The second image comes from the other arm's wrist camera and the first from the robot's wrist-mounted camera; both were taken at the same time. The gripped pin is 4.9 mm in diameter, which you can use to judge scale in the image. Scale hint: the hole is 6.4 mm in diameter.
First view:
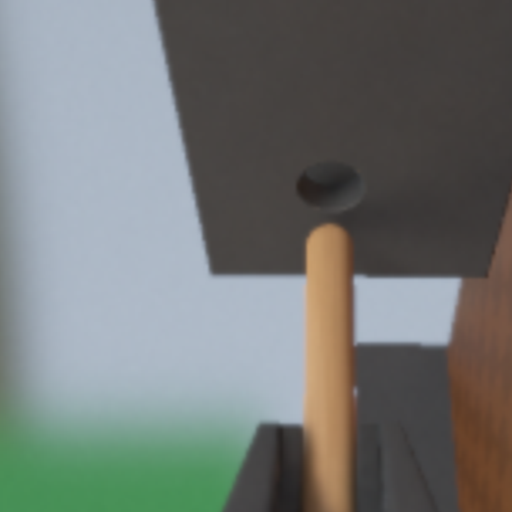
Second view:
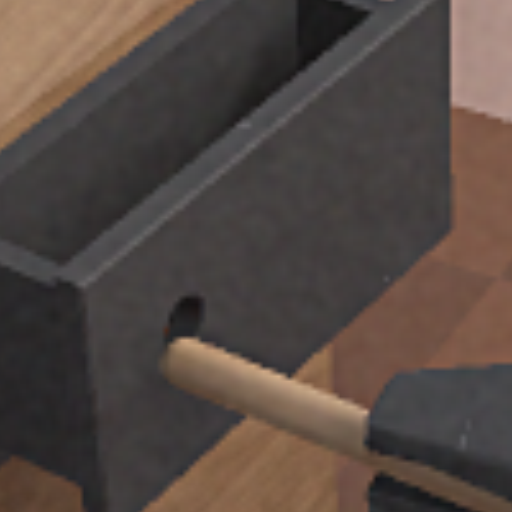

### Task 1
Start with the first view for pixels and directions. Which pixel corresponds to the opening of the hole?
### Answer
(331,187)
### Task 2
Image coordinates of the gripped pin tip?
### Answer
(330,231)
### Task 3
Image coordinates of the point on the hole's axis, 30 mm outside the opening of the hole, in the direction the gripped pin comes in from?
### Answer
(328,463)
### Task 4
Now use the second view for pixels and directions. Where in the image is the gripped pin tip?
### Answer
(166,355)
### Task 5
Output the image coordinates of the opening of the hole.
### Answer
(184,326)
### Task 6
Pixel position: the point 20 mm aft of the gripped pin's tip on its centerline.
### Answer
(336,425)
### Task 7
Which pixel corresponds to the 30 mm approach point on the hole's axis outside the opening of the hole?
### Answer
(434,434)
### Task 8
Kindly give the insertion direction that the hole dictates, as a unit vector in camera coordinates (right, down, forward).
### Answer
[-0.83, -0.41, 0.37]
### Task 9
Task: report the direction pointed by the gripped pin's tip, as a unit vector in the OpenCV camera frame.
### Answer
[-0.85, -0.39, 0.35]
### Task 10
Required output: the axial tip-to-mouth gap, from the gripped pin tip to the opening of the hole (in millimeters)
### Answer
1.3 mm
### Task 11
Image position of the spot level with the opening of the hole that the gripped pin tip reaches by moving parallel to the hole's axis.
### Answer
(155,350)
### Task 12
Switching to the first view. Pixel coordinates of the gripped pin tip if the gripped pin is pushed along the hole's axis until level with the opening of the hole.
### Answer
(330,221)
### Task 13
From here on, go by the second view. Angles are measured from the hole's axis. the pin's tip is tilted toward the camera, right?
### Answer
yes
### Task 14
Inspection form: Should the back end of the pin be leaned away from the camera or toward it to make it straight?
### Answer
The back end should be leaned 2° toward the camera.
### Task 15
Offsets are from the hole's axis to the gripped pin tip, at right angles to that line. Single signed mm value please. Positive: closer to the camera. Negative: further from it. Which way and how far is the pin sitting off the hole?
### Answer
3.3
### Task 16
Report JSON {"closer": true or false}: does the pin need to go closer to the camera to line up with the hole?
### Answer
{"closer": false}
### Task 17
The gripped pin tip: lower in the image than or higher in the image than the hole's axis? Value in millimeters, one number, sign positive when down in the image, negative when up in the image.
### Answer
3.3
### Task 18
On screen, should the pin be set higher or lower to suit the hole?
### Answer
higher
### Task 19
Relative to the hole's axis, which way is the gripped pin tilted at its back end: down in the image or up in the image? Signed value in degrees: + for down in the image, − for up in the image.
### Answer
-1
